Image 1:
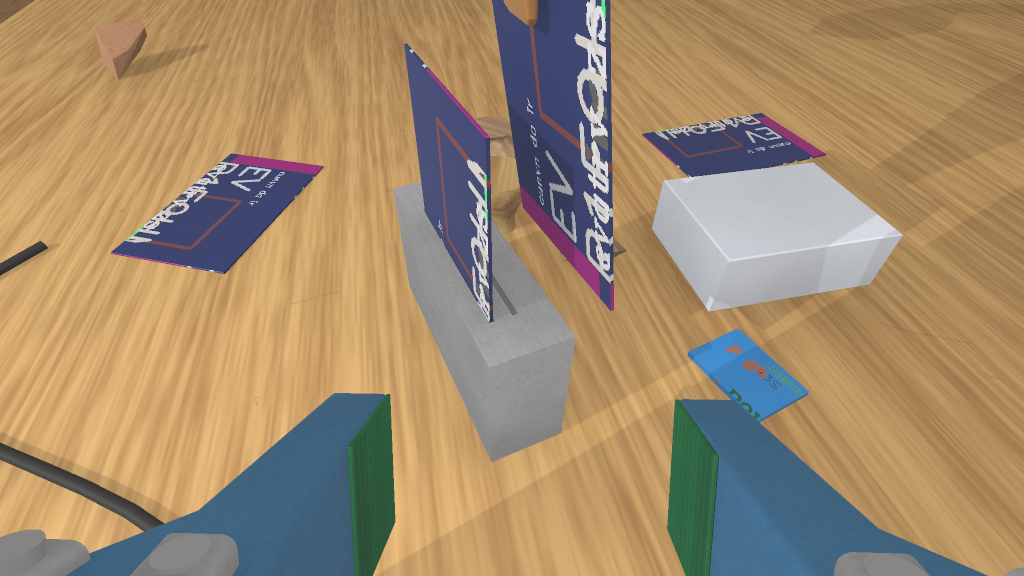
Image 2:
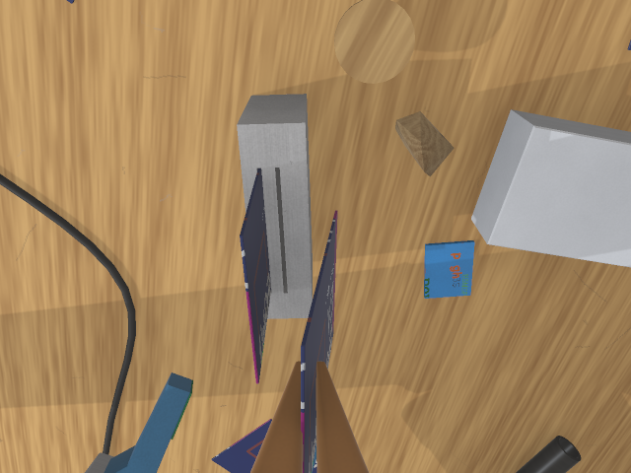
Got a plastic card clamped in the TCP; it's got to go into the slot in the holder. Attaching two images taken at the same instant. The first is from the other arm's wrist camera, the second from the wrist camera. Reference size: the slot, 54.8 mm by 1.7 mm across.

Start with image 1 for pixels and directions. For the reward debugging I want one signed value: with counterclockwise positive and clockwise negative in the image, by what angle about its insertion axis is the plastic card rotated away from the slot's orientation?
-2°

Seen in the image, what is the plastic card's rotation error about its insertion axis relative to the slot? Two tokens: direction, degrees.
clockwise 2

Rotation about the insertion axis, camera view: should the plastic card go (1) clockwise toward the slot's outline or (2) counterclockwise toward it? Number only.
2

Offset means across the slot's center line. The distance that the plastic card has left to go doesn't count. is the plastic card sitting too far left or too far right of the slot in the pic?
too far right

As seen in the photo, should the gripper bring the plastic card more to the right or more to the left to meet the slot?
It should bring it more to the left.

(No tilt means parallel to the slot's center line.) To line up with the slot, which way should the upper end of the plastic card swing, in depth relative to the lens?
Toward the lens

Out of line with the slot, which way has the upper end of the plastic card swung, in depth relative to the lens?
Away from the lens

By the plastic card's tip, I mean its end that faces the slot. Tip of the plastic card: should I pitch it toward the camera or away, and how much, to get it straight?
Away, 2°

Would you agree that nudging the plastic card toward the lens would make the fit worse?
Yes

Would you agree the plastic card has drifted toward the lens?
Yes

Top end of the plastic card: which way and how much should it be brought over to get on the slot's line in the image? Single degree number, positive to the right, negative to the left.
9°

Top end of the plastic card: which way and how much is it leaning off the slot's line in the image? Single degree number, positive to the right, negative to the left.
-9°

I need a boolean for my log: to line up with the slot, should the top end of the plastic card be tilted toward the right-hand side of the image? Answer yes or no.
yes
